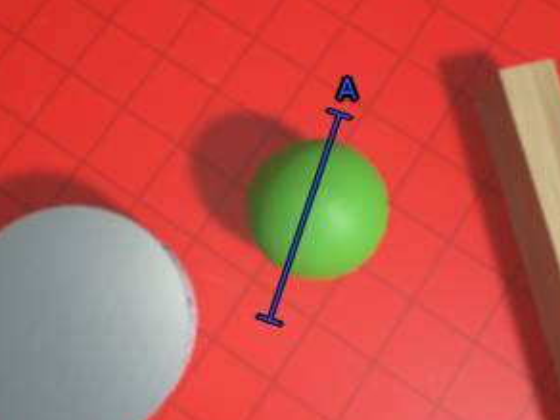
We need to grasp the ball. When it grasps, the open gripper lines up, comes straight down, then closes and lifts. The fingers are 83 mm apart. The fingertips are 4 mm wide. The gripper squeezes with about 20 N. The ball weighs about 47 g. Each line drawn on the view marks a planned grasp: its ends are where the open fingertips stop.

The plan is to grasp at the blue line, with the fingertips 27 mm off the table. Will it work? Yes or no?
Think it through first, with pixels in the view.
Open fingertips: (269, 320) and (339, 114)
Way in: clear.
The fingers overlap it by 26 mm from their tips.
Width at the pads: 52 mm
Once gripped, the pads press on it about 10° from head-on.
Weight: about 47 g
Center of mass: (315, 208), 3 mm horizontally from the middle of where it's gripped
The pads can hold that.
Answer: Yes
